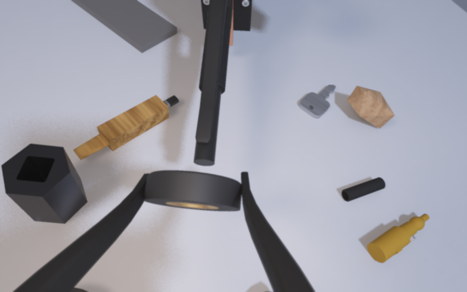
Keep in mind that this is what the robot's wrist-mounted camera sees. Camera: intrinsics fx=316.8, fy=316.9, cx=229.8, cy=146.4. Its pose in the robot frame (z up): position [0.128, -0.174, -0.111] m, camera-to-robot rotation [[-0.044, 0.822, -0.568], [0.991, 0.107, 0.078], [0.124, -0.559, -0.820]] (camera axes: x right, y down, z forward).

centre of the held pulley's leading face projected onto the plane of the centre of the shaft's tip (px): (198,152)
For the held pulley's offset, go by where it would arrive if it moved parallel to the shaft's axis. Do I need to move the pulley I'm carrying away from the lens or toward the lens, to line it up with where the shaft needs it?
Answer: I need to move it away from the lens.
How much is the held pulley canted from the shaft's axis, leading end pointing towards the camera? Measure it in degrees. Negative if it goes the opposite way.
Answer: 5.5
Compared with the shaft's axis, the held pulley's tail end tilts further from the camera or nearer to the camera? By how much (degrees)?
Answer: 5.5 deg further
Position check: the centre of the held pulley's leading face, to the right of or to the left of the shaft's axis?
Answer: left
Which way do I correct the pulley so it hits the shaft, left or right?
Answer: right
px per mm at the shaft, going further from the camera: 0.7
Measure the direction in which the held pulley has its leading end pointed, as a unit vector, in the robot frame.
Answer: [-0.95, 0.01, 0.32]
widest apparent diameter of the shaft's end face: 21 px
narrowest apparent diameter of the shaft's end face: 7 px
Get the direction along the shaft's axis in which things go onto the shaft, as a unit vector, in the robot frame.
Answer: [-0.97, 0.00, 0.23]
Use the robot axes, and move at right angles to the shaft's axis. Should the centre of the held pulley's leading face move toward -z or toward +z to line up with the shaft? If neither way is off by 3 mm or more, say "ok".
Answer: -z
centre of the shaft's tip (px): (204,162)
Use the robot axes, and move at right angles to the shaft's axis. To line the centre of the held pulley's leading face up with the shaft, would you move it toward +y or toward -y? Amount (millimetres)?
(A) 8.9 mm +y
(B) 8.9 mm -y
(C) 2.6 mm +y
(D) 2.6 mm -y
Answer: C
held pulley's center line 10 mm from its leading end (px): (192,205)
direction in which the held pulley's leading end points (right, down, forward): [0.09, -0.96, 0.27]
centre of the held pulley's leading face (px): (195,180)
